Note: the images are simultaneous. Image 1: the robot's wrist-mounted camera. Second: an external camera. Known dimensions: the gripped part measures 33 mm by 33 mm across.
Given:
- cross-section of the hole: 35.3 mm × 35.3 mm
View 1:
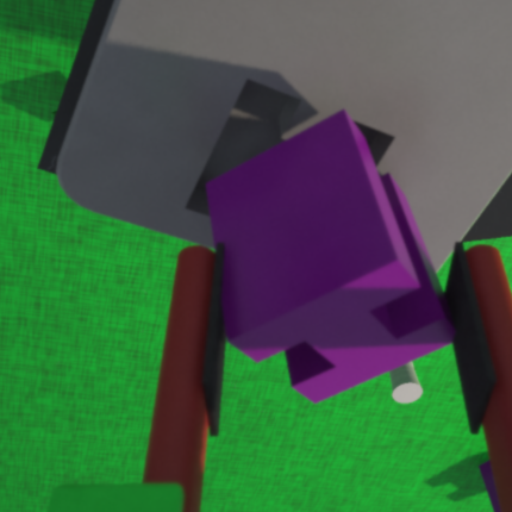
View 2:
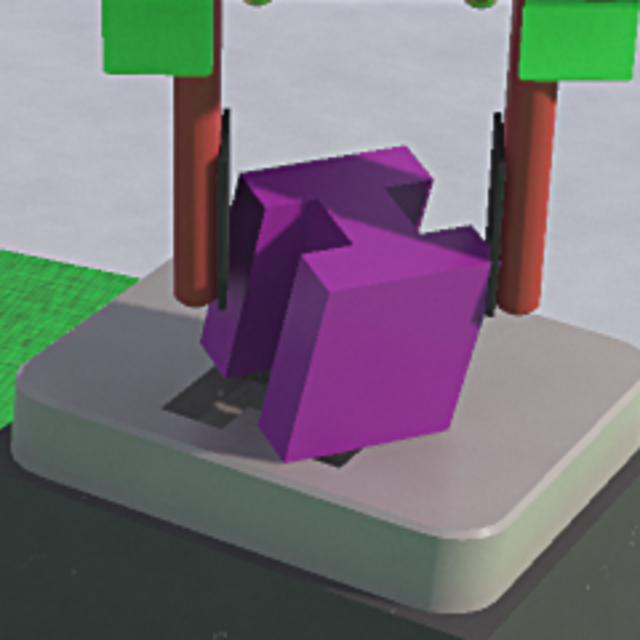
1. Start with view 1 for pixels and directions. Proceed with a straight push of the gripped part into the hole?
Not yet. Swing the gripped part's rear end 4° left and 12° towards the camera, pivoting on its leading end. Roll it 34° counterclockwise, as seen from its rear end. Shift the gripped part 4.3 mm left and 2.5 mm towards the camera. Then push it straight in.
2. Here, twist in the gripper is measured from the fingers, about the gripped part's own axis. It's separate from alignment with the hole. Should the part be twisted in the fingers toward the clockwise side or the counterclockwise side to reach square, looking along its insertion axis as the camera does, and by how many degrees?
the clockwise side, 29 degrees
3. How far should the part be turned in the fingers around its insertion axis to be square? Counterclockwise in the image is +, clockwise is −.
-29°
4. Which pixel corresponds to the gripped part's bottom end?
(310, 190)
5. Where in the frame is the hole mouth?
(288, 173)
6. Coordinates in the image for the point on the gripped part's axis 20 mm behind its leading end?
(330, 261)
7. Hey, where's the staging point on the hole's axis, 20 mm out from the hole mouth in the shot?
(295, 228)
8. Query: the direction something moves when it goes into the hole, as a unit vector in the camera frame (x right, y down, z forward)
[-0.09, -0.55, 0.83]
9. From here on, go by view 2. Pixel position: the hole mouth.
(294, 399)
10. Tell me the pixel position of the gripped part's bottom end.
(323, 386)
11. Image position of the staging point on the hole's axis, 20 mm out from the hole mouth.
(306, 299)
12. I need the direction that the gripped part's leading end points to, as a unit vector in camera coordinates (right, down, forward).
[-0.11, 0.74, 0.67]
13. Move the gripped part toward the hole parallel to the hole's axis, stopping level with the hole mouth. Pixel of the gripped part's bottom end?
(320, 406)
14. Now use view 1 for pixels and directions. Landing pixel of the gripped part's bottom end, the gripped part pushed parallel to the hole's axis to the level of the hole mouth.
(308, 179)
